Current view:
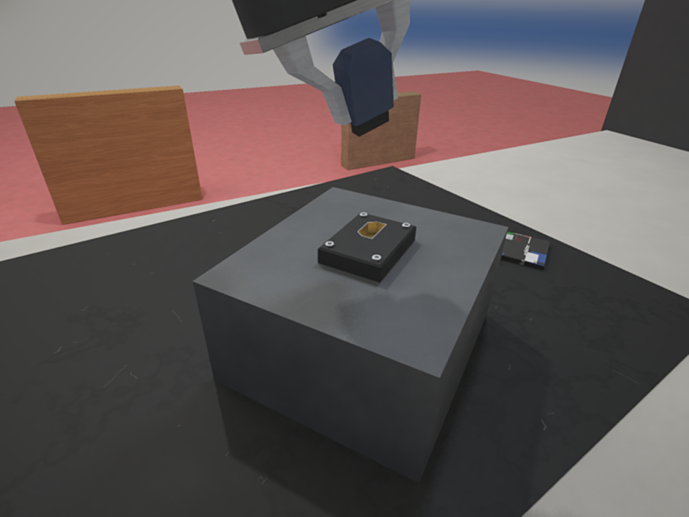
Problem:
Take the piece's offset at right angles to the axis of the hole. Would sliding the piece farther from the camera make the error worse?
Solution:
No

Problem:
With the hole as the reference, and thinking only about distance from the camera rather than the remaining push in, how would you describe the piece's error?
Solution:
Closer to the camera than the target

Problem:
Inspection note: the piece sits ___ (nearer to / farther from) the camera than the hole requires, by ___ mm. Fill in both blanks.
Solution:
Nearer to, 6 mm

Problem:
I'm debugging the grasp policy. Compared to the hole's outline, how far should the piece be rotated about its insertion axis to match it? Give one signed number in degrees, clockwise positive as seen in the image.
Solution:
-27°

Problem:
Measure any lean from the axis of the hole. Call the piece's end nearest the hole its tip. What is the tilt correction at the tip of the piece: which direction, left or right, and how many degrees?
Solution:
Left, 7°

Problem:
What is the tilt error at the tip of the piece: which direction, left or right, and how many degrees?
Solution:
Right, 7°

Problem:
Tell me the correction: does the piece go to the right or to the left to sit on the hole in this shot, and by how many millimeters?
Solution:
To the right, 5 millimeters

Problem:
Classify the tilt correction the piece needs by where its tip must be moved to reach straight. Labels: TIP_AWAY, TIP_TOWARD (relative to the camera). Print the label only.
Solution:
TIP_TOWARD
